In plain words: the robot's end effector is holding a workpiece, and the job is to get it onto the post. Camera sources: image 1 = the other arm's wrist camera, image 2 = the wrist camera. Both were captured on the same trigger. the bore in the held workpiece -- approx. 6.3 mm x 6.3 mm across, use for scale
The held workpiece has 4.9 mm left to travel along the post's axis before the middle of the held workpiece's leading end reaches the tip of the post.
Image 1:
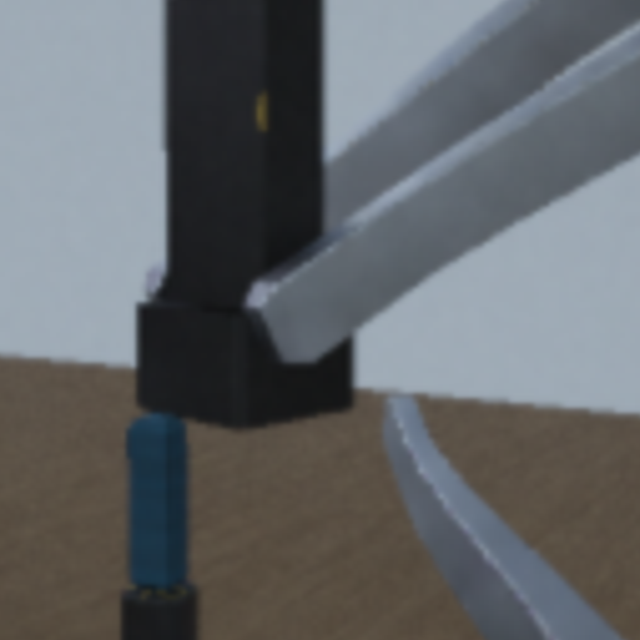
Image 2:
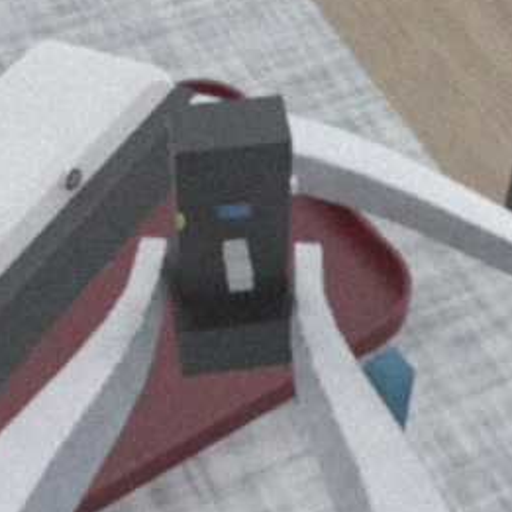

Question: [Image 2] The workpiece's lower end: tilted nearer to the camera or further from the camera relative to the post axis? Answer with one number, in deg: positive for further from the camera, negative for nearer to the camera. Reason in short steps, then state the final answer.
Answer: Lower end at [230, 325]
30 mm back along its center line: [229, 186]
If it were straight, that would be at [229, 186]
The difference has a component of 0.0 px further from the camera
At about 5.77 px/mm, that's 0.0 / 5.77 = 0.0 mm
Its back end leans asin(0.0 / 30) = 0° that way
Answer: 0
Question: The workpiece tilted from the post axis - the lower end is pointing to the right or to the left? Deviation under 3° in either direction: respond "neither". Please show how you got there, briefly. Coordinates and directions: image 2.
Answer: Lower end at [230, 325]
30 mm back along its center line: [229, 186]
If it were straight, that would be at [229, 186]
The difference has a component of 0.0 px to the right
At about 7.77 px/mm, that's 0.0 / 7.77 = 0.0 mm
Its back end leans asin(0.0 / 30) = 0° that way
Answer: neither
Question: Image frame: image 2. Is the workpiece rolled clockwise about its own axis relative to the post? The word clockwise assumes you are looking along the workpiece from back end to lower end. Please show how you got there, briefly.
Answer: Across its lower end, its midline runs from [174, 332] to [285, 318]
Matched to the post, that would run from [182, 350] to [276, 301]
So it's rolled about 24° clockwise
Answer: Yes
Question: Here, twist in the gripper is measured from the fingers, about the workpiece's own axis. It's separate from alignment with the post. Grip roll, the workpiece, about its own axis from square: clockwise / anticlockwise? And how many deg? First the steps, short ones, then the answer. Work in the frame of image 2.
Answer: Across its lower end, its midline runs from [174, 332] to [285, 318]
Square in the fingers, that would run from [174, 323] to [285, 327]
So it's rolled about 11° anticlockwise
Answer: Anticlockwise, 11°
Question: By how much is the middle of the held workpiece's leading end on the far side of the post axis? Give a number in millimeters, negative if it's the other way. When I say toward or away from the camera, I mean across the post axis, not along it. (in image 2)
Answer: 0.9
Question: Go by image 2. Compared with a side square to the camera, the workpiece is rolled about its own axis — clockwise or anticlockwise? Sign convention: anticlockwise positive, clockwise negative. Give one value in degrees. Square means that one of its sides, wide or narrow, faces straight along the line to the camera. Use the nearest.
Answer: 8
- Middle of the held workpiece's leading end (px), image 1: [245, 409]
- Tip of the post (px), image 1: [157, 417]
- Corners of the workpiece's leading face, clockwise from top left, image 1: [132, 409], [249, 390], [359, 409], [240, 432]
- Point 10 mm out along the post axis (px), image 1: [155, 334]
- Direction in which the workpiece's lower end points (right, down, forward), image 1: [0.01, 0.99, 0.11]
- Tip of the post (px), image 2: [390, 363]
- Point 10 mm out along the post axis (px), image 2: [396, 322]
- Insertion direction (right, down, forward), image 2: [-0.03, 0.69, 0.73]
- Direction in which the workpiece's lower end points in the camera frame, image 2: [-0.03, 0.69, 0.73]
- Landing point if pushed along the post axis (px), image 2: [230, 345]
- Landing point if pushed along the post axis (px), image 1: [245, 457]
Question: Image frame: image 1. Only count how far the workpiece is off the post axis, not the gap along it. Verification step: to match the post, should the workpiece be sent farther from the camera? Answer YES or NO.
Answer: YES
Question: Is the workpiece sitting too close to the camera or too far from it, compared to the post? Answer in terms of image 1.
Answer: Too close
